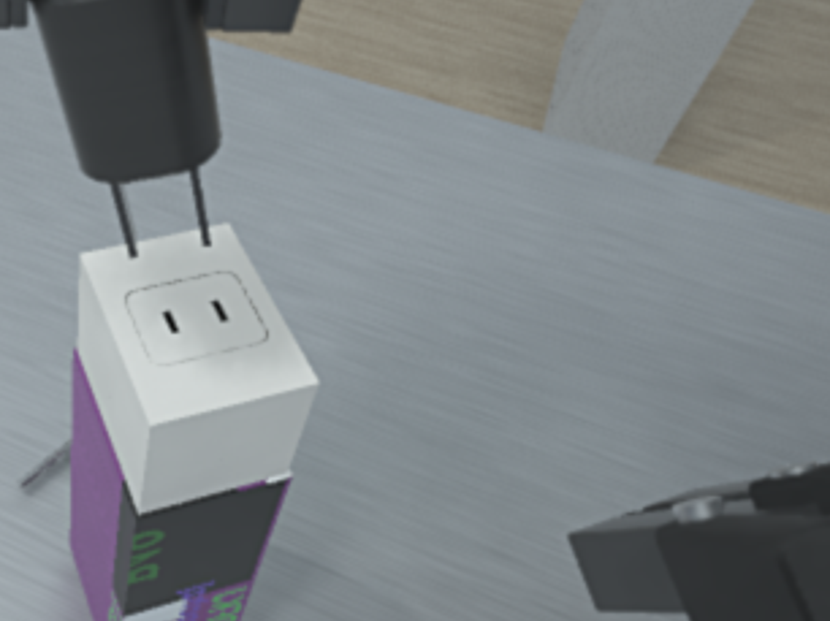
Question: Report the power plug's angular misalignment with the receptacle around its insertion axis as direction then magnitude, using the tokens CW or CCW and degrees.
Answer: CW 16

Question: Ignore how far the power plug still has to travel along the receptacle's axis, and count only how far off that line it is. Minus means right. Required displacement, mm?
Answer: -7.4 mm

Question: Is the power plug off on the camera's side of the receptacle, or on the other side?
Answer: the camera's side

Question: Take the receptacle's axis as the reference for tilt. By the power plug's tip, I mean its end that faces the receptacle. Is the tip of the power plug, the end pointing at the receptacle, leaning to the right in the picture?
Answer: Yes

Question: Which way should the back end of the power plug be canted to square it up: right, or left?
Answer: It should be canted right.

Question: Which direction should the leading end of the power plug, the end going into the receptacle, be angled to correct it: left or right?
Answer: left
